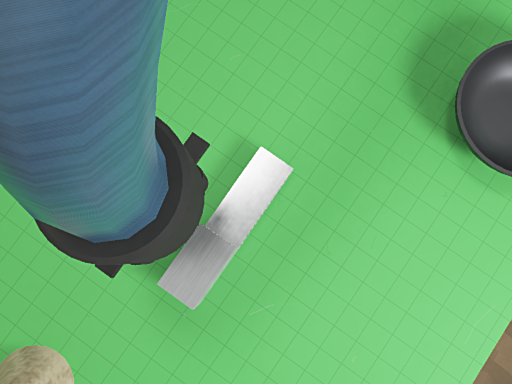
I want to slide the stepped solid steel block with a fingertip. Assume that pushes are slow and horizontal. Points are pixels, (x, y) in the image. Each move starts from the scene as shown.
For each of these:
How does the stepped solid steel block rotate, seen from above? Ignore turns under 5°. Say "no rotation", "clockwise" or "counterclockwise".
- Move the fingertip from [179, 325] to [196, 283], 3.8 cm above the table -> no rotation
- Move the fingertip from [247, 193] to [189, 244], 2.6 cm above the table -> counterclockwise
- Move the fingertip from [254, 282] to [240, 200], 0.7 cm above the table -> counterclockwise
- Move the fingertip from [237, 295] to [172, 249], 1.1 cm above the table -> clockwise
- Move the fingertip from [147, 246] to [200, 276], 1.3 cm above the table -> counterclockwise
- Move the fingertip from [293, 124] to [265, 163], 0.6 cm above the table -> no rotation
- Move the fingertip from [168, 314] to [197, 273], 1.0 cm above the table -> no rotation
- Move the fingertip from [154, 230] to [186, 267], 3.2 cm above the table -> counterclockwise
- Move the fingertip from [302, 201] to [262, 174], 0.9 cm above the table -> counterclockwise
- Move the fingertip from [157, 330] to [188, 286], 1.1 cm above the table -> no rotation
